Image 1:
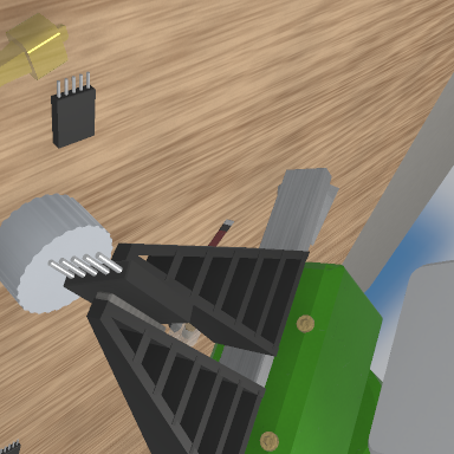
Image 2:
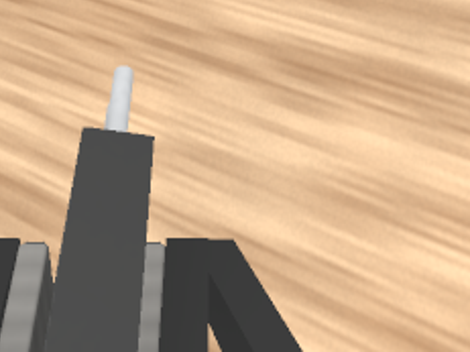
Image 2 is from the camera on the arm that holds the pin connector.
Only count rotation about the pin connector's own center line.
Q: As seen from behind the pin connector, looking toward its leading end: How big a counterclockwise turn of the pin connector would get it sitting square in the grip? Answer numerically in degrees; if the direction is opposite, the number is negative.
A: 11.1
